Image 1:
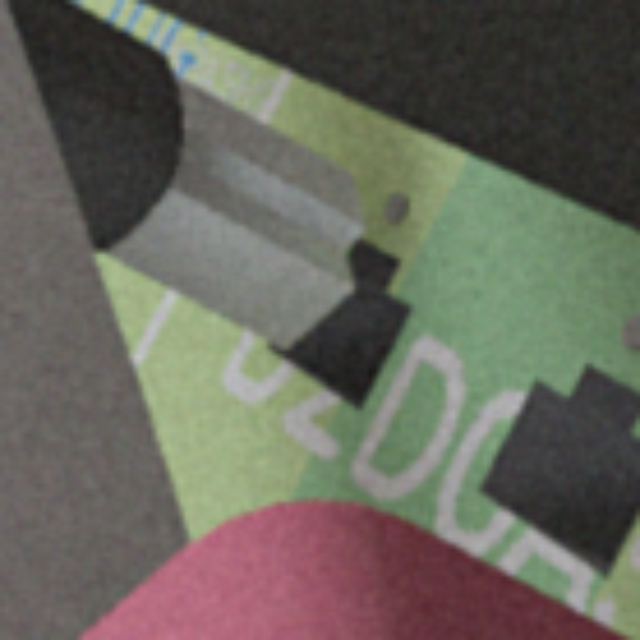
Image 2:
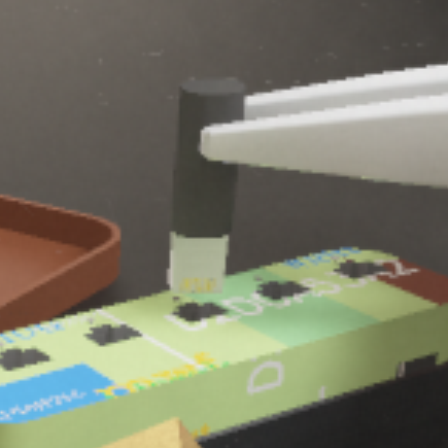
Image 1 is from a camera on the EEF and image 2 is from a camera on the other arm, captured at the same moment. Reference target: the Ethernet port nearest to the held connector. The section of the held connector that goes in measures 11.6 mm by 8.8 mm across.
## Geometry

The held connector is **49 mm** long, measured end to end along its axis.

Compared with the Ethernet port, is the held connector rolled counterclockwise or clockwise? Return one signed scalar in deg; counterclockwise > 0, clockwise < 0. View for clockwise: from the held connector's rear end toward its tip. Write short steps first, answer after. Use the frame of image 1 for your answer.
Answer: Across its tip, its midline runs from (262, 294) to (351, 212)
Matched to the Ethernet port, that would run from (275, 315) to (337, 192)
So it's rolled about 32° clockwise
=> -32
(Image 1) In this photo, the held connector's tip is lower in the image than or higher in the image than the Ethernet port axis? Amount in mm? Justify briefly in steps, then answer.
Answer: Tip at (306, 253), Ethernet port at (337, 328)
Gap along the axis ≈ 5.1 mm
Pushed straight in, it lands at (365, 286)
Its miss has a component of 49.6 px toward the top of the picture
Scale that way ≈ 15.52 px/mm
Offset = 49.6 / 15.52 = 3.2 mm
=> Higher, 3.2 mm
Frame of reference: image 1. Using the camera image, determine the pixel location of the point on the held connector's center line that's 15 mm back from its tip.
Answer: (124, 154)
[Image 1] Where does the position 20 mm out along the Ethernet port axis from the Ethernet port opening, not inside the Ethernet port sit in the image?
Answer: (99, 196)
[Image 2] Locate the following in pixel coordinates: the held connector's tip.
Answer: (194, 287)
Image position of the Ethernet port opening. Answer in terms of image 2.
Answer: (200, 312)
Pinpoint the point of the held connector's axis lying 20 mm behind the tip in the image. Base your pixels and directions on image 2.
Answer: (202, 209)
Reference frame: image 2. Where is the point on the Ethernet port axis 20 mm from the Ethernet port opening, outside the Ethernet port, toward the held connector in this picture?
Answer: (207, 234)
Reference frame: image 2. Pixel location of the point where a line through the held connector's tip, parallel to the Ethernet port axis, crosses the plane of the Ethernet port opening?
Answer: (193, 307)
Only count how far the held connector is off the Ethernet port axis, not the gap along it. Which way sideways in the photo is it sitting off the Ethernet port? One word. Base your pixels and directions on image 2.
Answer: left
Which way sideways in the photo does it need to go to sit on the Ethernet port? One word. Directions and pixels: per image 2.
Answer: right
